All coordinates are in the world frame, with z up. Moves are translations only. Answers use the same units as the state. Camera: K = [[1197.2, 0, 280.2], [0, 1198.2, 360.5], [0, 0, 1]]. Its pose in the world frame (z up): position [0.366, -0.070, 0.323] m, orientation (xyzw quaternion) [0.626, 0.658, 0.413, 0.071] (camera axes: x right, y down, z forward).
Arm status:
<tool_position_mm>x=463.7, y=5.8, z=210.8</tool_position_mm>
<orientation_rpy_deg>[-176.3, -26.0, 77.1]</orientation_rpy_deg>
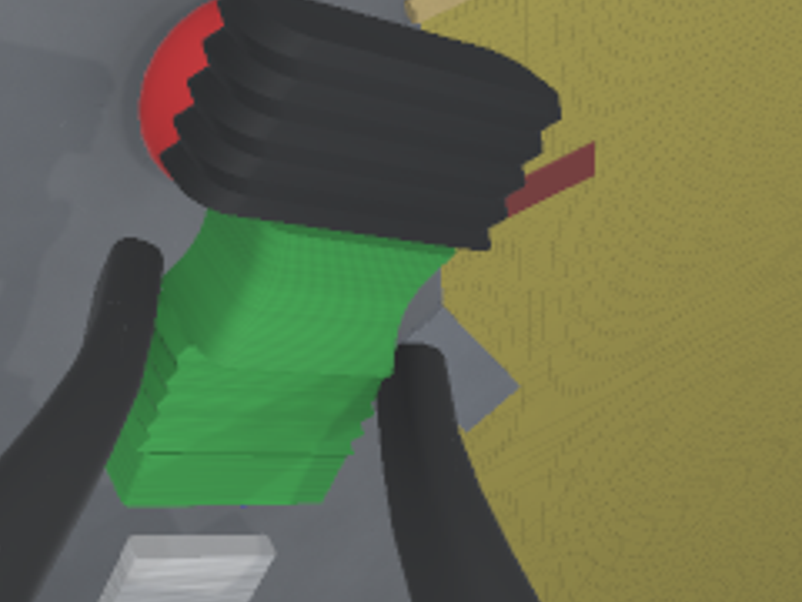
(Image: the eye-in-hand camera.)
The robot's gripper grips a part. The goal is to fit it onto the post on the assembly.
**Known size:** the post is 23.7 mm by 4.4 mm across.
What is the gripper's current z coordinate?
210.8 mm

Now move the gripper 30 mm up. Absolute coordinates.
x=463.7, y=5.8, z=240.8
